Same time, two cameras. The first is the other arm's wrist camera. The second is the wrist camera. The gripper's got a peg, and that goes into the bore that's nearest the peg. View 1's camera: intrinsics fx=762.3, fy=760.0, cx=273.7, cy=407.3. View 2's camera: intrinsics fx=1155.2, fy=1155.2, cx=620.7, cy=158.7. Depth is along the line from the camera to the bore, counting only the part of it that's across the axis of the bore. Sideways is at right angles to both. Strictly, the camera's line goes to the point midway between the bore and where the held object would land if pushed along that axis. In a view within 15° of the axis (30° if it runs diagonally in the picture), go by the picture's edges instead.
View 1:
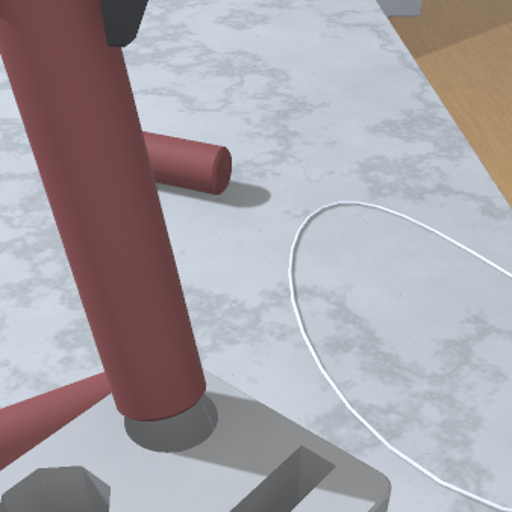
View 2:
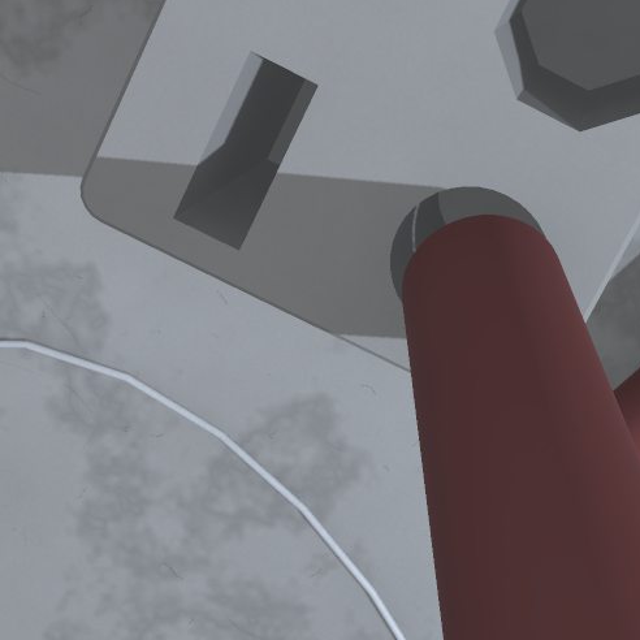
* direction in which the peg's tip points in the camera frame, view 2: [-0.23, -0.37, 0.90]

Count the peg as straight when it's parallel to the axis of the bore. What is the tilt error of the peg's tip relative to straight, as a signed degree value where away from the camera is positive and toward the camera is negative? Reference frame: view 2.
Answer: -5°

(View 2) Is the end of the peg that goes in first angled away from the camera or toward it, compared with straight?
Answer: toward

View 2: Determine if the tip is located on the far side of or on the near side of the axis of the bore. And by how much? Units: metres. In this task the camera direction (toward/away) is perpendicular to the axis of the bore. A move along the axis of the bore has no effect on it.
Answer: 0.0004 m to the far side
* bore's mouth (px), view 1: (171, 418)
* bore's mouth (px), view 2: (470, 265)
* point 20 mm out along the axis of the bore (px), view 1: (166, 373)
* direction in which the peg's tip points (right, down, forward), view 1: [0.17, 0.85, 0.51]
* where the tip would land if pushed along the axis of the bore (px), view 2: (485, 273)

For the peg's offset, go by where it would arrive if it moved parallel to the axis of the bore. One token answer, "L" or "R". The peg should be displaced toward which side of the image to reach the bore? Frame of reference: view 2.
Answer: L

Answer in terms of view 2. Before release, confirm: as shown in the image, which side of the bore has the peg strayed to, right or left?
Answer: Right
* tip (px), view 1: (162, 399)
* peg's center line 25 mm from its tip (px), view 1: (143, 331)
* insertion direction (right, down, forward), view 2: [0.00, -0.19, 0.98]
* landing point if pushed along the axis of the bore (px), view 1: (164, 413)
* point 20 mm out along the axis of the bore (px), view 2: (456, 296)

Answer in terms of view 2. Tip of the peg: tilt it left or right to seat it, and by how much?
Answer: Right by 17°

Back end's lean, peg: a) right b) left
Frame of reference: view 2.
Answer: a
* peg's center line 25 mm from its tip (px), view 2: (500, 352)
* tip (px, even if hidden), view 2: (482, 283)

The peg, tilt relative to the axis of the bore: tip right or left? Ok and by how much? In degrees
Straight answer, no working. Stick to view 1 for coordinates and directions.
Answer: 8° right
